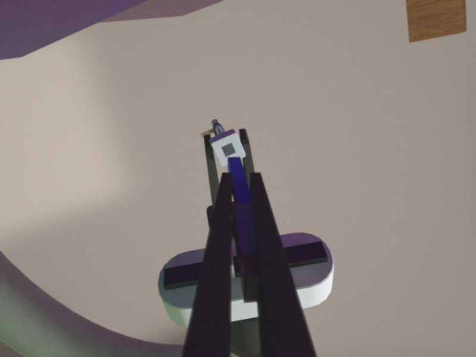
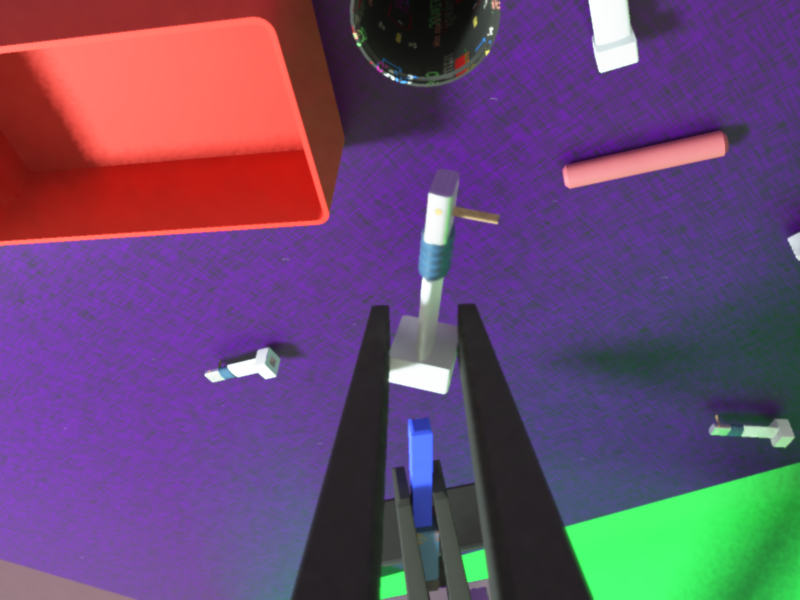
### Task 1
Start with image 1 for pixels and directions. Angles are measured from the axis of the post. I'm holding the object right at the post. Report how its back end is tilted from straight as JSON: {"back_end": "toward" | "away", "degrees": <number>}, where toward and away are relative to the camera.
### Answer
{"back_end": "away", "degrees": 3}
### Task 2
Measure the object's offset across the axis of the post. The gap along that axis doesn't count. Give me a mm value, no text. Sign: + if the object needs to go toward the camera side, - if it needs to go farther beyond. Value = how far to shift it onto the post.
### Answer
5
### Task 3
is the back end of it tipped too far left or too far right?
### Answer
left
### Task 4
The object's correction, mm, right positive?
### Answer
1 mm
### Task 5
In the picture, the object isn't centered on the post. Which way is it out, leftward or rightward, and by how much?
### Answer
Leftward, 1 mm
